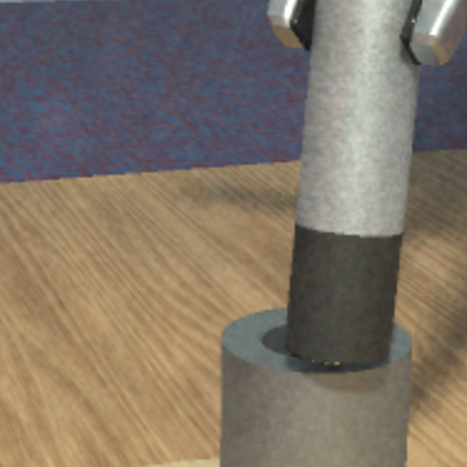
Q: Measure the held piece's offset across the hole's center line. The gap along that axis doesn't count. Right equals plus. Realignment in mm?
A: -2.9 mm
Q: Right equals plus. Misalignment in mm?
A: 2.9 mm
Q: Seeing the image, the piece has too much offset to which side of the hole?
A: The right
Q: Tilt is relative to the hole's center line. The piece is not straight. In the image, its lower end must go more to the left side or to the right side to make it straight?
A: right
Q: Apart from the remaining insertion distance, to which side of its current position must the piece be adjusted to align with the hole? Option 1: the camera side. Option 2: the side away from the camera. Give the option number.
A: 2
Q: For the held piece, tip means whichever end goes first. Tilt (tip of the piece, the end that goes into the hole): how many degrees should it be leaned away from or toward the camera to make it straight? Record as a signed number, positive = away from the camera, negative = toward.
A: 7.9°
